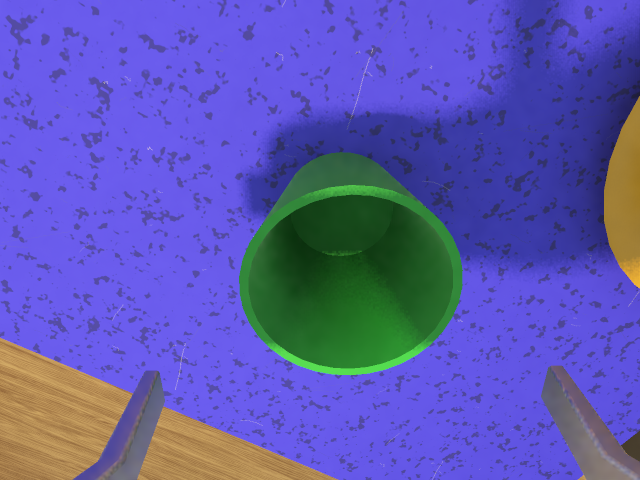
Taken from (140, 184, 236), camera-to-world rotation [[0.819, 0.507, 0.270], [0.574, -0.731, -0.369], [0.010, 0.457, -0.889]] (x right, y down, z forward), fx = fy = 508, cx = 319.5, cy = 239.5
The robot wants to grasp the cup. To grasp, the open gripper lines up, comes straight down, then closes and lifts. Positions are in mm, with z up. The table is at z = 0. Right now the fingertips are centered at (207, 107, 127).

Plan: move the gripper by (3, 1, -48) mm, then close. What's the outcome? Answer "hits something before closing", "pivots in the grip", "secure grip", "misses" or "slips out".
misses

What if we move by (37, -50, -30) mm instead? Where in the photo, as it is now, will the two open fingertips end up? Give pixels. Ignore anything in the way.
(208, 452) and (484, 448)

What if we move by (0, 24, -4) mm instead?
(206, 321) and (602, 317)

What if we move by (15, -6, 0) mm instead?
(198, 420) and (565, 416)
